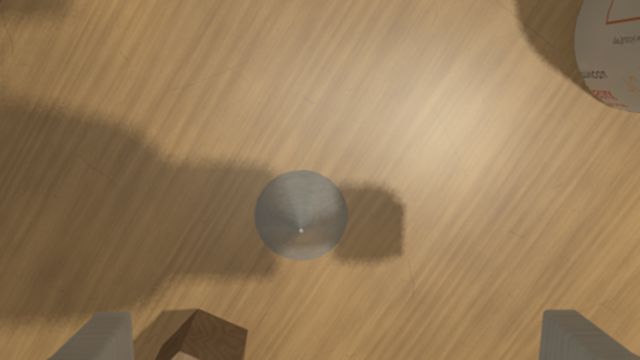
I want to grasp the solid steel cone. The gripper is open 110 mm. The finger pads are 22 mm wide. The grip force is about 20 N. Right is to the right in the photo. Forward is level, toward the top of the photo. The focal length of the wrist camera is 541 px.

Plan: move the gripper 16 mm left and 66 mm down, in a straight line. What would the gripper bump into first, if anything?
Nothing

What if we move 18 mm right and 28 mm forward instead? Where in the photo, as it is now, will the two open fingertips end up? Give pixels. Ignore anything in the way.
(196, 247) and (615, 246)

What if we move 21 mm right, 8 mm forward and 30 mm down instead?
(226, 277) and (564, 276)

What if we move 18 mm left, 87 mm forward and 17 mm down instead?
(61, 16) and (473, 21)

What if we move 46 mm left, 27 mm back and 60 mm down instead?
(66, 337) and (352, 335)
